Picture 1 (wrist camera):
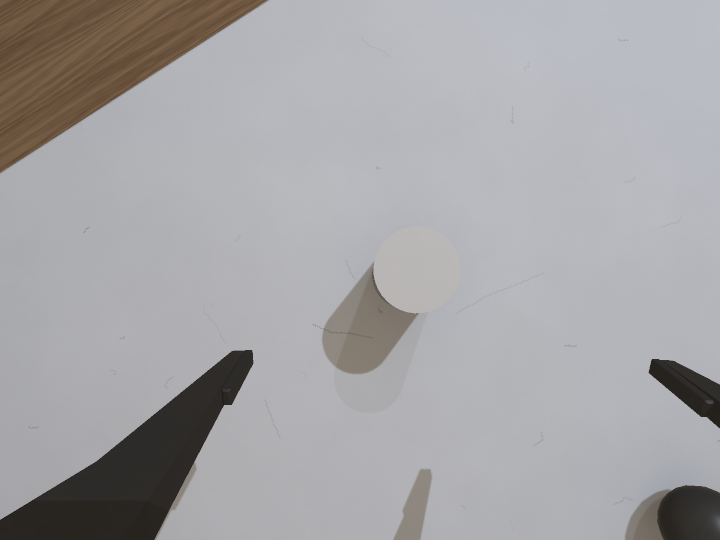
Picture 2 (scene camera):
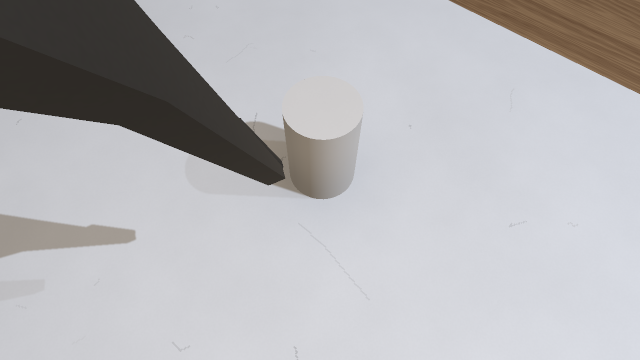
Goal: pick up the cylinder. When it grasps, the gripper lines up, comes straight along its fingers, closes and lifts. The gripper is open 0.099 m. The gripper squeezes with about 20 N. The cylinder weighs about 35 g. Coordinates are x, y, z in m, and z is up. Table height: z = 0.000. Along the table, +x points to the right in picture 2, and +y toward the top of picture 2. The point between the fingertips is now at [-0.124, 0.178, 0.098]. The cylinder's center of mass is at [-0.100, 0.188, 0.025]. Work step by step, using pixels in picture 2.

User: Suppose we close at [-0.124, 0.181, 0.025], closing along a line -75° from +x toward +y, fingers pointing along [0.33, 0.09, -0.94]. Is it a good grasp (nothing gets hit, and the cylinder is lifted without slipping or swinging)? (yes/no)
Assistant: Open fingertips: [248, 72] and [294, 259]
Their height above the table: 0.025 m
Way in: clear.
Between the pads: nothing. They close 0.007 m to the side of it.
Answer: no
